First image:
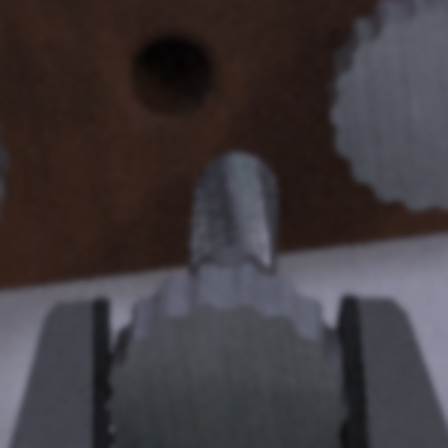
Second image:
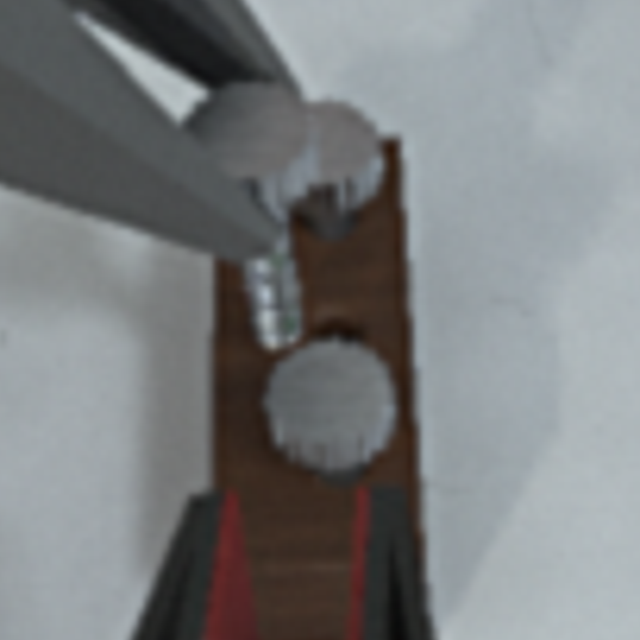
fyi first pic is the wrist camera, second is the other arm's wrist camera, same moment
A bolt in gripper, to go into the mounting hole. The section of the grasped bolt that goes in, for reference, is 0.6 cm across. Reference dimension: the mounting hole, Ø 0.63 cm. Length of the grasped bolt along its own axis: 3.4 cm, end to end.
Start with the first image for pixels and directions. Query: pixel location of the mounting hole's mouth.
(170, 81)
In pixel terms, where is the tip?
(235, 189)
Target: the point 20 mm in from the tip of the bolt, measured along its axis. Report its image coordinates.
(230, 307)
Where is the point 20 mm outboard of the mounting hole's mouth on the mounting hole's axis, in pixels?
(160, 182)
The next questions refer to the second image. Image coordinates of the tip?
(278, 327)
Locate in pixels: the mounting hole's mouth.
(334, 332)
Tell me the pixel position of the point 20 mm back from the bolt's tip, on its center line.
(261, 219)
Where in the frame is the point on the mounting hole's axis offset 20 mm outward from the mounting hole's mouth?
(321, 230)
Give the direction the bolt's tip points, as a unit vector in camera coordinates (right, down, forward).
[-0.01, 0.55, 0.83]
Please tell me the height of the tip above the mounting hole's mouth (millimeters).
7 mm
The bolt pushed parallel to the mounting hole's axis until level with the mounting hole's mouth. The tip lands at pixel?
(283, 361)
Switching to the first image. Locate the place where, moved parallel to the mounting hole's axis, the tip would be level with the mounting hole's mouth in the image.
(236, 153)
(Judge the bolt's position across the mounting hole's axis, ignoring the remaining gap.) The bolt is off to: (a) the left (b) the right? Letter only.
b
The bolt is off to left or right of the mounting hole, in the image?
Right
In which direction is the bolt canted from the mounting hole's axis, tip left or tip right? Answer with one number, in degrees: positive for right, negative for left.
1
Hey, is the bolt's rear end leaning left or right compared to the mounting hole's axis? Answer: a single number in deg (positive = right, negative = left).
-1
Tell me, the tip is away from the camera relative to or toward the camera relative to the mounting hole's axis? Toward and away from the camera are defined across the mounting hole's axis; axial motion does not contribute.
away
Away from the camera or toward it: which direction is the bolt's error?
Away from the camera.
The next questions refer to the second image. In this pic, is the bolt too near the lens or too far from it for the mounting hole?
Too near
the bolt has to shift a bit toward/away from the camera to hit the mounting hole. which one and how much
away, 3 mm
